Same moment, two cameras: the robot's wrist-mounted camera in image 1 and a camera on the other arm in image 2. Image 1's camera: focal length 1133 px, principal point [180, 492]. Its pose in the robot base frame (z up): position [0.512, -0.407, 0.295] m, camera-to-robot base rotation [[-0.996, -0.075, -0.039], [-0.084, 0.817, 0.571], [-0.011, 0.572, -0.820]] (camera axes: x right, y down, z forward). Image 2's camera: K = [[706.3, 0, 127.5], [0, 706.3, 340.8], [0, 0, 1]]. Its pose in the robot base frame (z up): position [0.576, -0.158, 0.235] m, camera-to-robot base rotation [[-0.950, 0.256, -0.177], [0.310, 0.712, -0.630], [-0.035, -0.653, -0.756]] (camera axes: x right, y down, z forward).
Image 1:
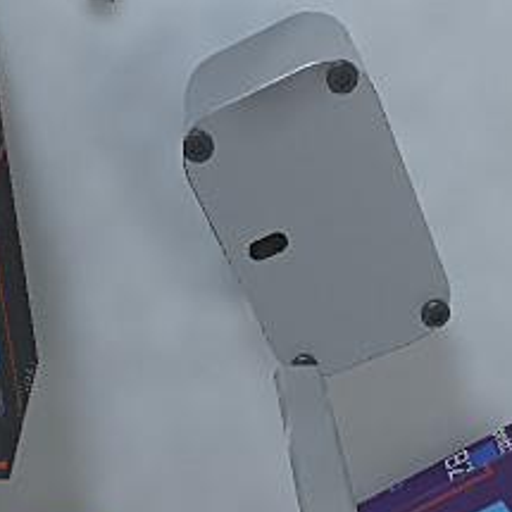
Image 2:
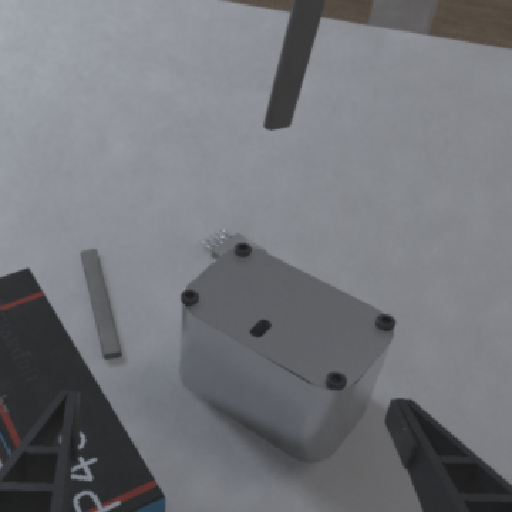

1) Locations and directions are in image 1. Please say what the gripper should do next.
Tilt the gripped peg's back end 2 deg left and 6 deg towards the camera, pivoting on its tip. Roll it 27 deg counterclockwise, as seen from its back end. Move the gripped peg 0.0023 m left and 0.0083 m away from the camera. Then push it straight in.
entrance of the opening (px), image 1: [268, 246]
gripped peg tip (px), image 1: [298, 375]
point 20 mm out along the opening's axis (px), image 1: [272, 282]
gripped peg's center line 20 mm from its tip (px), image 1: [314, 446]
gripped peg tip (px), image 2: [277, 124]
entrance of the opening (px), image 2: [260, 328]
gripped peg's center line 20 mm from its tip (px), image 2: [294, 59]
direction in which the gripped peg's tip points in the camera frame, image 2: [-0.05, 0.60, 0.80]
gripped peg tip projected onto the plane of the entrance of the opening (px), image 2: [250, 311]
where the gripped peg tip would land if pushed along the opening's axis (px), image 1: [273, 211]

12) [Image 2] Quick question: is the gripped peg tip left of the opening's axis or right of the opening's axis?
left

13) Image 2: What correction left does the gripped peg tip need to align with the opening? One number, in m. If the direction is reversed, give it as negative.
-0.0043
